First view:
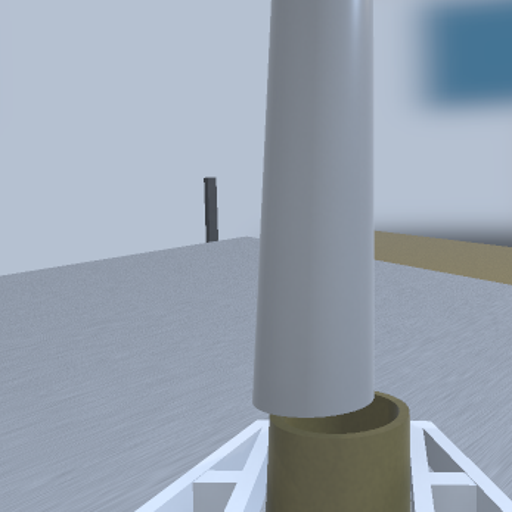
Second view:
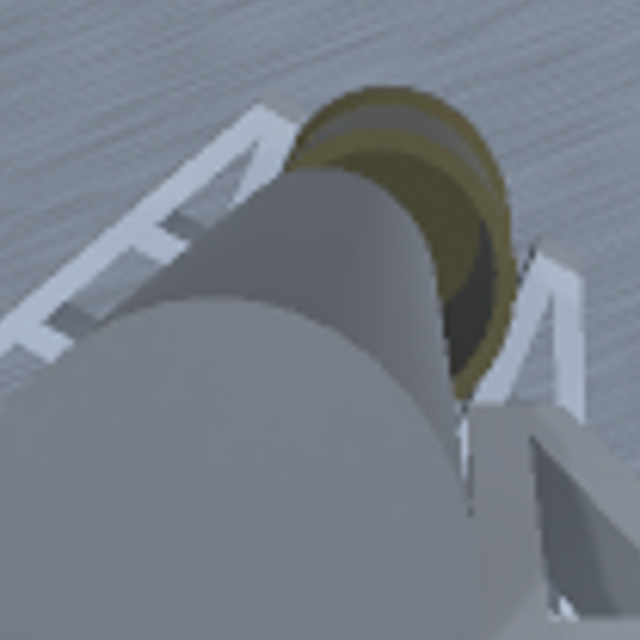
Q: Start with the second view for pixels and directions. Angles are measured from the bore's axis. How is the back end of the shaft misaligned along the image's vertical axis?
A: Tilted up

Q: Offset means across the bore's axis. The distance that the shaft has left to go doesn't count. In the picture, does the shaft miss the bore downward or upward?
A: It misses downward in the picture.

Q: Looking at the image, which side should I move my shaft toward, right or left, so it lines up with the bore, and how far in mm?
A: Right, 5 mm

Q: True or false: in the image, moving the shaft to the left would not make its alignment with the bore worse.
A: False

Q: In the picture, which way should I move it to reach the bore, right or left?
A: right
